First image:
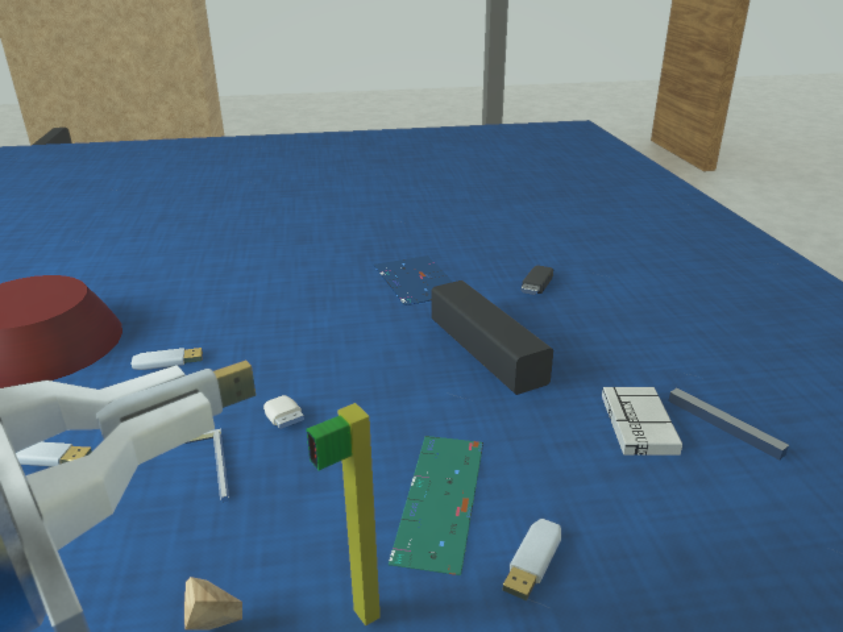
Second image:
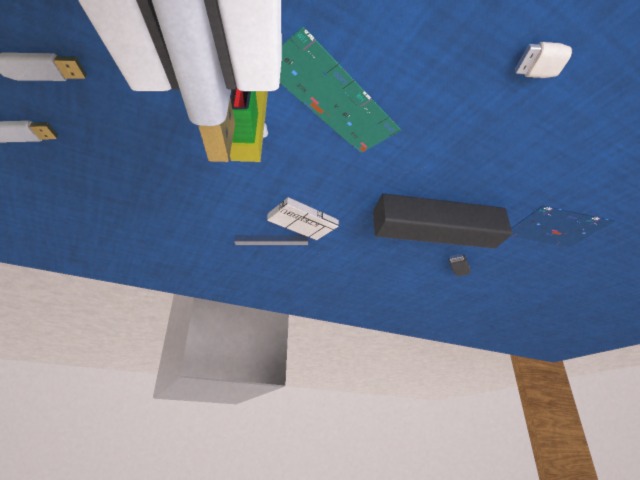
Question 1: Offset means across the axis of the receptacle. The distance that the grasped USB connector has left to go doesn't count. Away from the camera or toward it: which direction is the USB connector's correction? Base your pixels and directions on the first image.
Away from the camera.

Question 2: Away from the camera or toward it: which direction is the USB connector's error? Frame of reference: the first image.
Toward the camera.

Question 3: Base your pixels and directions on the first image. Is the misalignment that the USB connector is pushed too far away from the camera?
No

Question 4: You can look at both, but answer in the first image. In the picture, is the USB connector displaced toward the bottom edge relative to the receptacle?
No

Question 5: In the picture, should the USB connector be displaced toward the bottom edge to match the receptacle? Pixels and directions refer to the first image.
Yes

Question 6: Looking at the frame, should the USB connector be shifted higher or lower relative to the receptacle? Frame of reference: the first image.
Lower
